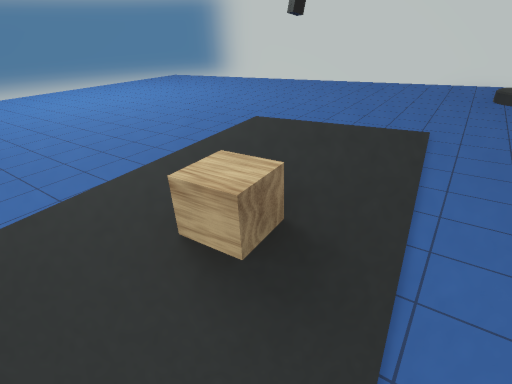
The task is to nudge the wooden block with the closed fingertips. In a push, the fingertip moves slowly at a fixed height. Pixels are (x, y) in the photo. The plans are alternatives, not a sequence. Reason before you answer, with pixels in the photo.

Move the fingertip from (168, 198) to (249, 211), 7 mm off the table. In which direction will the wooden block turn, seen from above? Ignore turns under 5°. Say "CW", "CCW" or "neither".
Center of mass: (230, 198)
Looking along the push, its line passes 13 mm left of the center of mass.
Pushing on the left turns it clockwise.
Answer: CW

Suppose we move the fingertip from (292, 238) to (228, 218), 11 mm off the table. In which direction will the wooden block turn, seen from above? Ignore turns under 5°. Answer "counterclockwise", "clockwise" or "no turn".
Center of mass: (230, 198)
Looking along the push, its line passes 6 mm left of the center of mass.
Pushing on the left turns it clockwise.
Answer: clockwise
